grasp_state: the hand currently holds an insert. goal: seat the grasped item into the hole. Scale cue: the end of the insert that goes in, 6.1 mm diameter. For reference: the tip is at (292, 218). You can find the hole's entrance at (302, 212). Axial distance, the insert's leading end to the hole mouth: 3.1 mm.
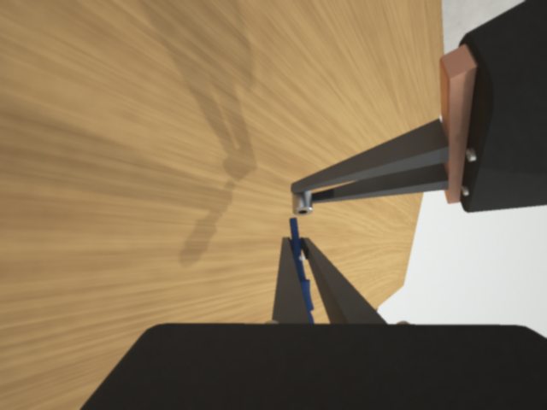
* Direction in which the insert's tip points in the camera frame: [-0.09, -0.96, 0.26]
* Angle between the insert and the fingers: 65°
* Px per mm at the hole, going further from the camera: 0.6
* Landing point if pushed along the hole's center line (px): (292, 214)
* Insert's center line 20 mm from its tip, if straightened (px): (294, 243)
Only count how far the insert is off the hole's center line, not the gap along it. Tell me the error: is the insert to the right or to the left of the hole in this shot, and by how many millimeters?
To the left, 7.8 millimeters
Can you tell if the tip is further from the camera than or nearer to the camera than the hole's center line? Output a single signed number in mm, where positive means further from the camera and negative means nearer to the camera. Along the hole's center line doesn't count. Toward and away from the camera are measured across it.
3.5
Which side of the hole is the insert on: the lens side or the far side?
the far side
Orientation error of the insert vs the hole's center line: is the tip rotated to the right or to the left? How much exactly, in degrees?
4° left
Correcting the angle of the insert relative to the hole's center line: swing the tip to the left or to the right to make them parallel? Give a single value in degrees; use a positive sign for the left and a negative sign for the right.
-4
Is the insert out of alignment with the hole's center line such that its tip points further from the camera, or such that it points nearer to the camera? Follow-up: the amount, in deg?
13° nearer
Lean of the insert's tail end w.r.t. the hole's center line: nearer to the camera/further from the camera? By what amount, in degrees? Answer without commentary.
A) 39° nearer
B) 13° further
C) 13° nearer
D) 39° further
B
